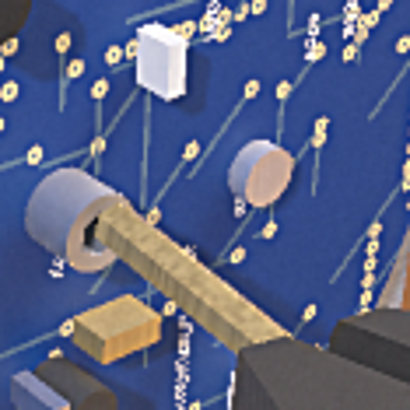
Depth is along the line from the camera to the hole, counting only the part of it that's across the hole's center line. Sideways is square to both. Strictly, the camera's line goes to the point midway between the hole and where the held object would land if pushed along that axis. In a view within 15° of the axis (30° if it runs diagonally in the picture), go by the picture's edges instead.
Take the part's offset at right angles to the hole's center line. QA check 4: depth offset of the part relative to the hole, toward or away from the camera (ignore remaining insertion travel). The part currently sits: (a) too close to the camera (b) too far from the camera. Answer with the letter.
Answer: a
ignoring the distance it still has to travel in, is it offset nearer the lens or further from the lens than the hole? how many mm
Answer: nearer the lens, 1 mm
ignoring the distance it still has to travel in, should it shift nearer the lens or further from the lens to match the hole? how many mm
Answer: further from the lens, 1 mm
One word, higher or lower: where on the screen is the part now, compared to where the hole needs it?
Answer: higher
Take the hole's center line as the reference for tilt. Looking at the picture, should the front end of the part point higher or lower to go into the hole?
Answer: lower
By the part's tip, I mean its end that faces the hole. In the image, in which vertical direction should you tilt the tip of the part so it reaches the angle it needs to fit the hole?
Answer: Down
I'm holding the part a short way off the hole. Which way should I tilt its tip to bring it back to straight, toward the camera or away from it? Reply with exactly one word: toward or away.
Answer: toward
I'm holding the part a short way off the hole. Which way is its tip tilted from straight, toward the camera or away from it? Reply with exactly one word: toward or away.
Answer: away
